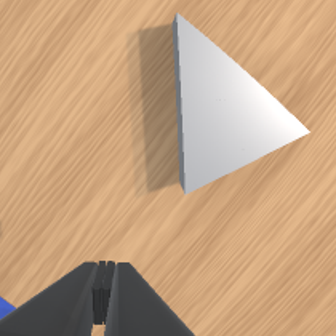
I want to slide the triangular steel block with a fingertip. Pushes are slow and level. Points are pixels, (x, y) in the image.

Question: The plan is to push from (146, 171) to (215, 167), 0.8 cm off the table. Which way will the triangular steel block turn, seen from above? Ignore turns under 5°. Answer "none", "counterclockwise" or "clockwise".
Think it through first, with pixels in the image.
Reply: In the image, it goes mostly right.
The center of mass is at (220, 112).
The push's line passes below the center of mass.
Pushing right, below the center of mass, turns it counterclockwise.
Answer: counterclockwise
